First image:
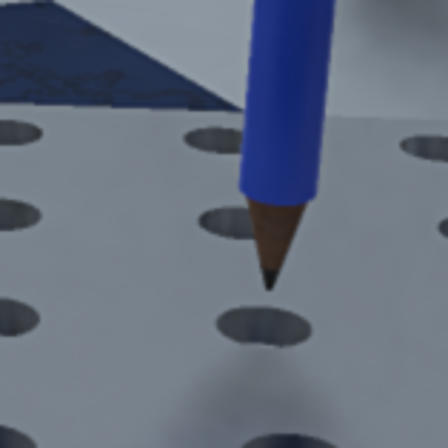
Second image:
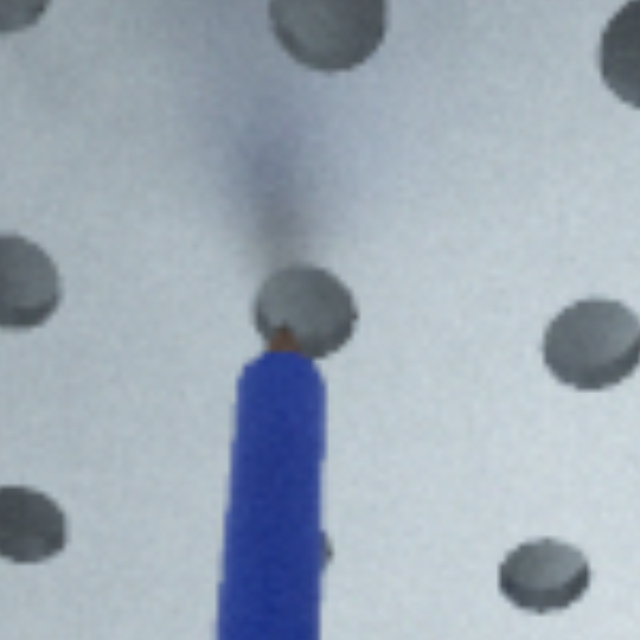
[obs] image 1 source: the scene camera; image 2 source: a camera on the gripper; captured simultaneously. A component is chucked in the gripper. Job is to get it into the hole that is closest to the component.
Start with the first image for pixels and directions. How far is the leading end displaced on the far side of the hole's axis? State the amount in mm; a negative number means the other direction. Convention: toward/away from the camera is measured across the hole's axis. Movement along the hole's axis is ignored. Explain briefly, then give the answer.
The first image: leading end at (268, 289), hole at (264, 326)
The second image: leading end at (285, 326), hole at (304, 314)
Let g be the gap along the axis, d the offset away from the first image's camera, and s the offset to the right in the first image
s ≈ 0.2 mm
In the first image it looks 4.8 mm out along the axis: 0.91 g + 0.42 d = 4.8
In the second image it looks -2.1 mm across the axis (right is positive): -0.99 d + 0.11 s = -2.1
Solving: g = 4.3 mm, d = 2.1 mm
Answer: 2.1

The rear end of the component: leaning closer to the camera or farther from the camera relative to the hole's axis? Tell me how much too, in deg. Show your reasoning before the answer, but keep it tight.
If it were straight, the component would be seen about 66° from end-on
It's seen about 65° from end-on
Its rear end leans 66 - 65 = 1° closer to the camera, so its leading end points farther from the camera
Answer: 1° closer
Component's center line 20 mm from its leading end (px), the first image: (281, 145)
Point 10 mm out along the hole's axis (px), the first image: (269, 255)
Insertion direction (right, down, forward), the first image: [-0.04, 0.94, 0.33]
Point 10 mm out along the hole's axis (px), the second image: (300, 358)
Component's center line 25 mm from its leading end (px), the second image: (278, 446)
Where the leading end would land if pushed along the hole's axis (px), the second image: (287, 308)
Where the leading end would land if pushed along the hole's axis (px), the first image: (266, 319)
